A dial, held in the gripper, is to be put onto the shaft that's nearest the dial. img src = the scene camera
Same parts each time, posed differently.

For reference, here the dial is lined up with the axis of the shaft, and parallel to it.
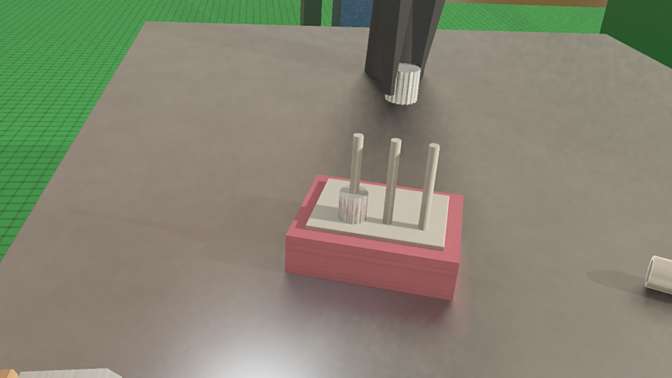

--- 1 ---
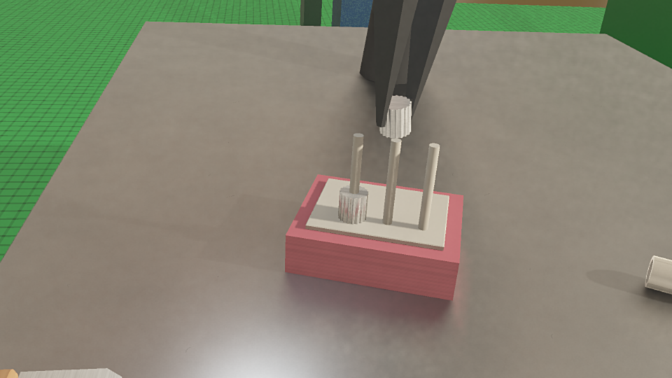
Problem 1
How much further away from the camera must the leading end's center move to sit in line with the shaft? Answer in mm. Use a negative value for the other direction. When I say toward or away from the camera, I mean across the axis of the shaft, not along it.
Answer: -1.0
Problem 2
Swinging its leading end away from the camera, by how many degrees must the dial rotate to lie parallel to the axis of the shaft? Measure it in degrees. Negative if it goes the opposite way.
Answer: -8
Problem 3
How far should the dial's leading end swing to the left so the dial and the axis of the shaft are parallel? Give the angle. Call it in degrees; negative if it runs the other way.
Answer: 5

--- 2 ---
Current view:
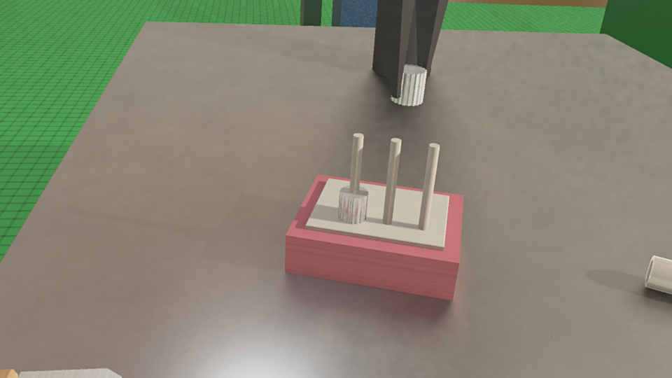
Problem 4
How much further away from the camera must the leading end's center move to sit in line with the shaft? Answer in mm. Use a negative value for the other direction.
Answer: -3.7
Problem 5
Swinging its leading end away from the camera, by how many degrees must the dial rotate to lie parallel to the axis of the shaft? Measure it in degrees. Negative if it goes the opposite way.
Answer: -1
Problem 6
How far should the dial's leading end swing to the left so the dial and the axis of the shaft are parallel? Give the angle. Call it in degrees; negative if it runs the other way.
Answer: -1

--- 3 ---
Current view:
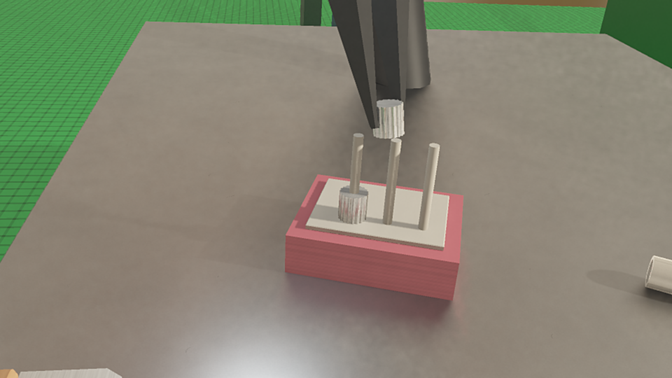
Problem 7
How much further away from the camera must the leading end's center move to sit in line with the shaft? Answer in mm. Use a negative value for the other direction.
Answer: -0.1
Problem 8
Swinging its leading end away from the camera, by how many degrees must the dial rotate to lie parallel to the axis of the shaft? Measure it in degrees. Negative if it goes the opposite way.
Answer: 5
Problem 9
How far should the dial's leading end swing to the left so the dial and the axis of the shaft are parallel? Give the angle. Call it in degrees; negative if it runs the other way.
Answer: 8

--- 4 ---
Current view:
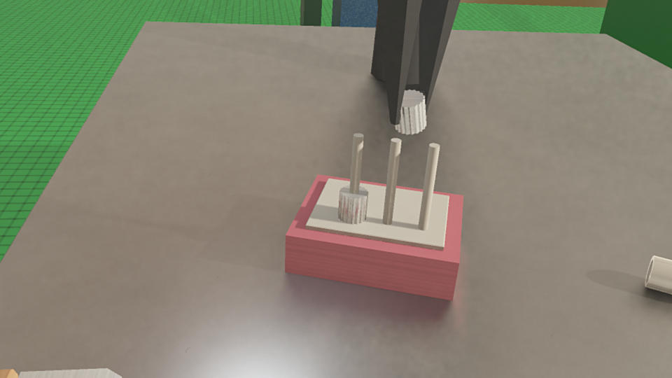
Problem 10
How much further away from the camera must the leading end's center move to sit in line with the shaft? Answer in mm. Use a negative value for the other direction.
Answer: 1.2
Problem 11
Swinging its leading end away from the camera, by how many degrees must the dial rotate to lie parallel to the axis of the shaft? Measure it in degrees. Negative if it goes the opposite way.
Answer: -14
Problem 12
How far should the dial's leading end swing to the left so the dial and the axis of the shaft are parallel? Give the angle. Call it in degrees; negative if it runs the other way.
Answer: 10

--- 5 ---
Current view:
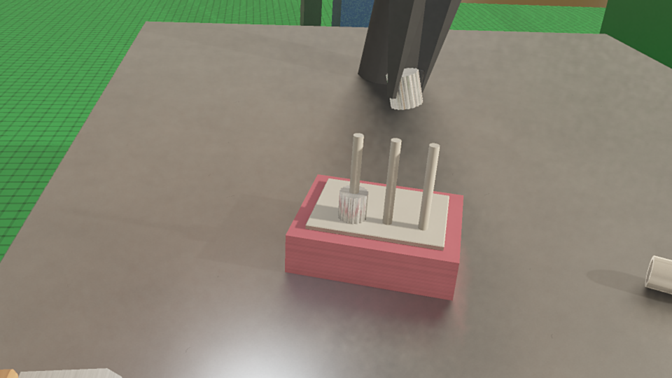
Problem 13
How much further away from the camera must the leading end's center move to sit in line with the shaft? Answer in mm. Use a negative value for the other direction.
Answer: 2.7
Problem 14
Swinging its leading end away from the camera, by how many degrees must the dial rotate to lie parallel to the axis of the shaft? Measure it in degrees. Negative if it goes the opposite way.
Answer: 2
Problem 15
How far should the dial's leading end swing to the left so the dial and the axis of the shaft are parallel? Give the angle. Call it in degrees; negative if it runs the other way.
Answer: 14

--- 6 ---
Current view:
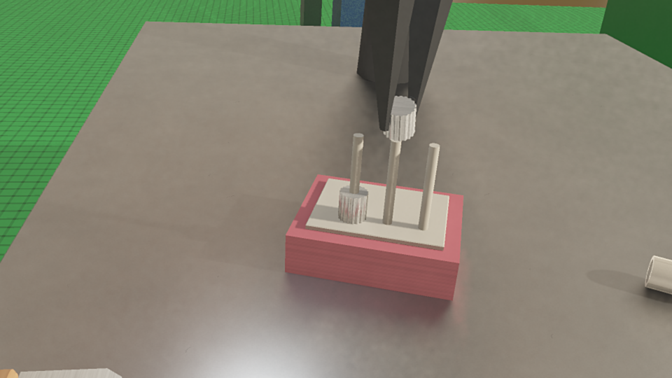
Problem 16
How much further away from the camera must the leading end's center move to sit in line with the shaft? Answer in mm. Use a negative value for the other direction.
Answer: 4.7
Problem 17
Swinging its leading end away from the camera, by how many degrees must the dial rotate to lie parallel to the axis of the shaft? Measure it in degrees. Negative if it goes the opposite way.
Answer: -19
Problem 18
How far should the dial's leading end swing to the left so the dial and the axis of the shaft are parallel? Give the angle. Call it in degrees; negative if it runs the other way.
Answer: 3

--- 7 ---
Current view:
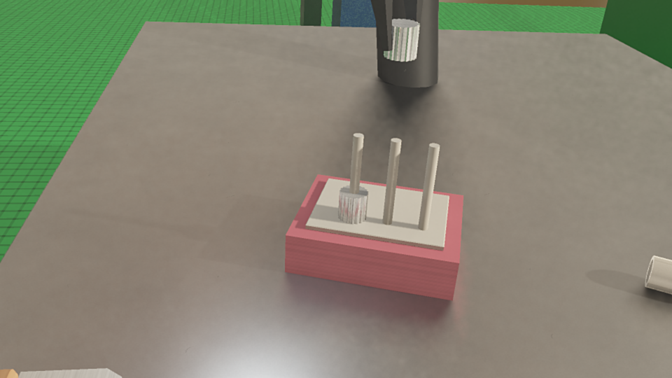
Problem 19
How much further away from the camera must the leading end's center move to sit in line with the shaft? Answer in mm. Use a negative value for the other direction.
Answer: -2.5
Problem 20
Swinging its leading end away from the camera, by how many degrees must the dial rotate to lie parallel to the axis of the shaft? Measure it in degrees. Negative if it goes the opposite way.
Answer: -2
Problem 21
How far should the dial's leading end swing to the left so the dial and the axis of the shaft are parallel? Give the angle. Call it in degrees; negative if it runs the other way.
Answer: 1
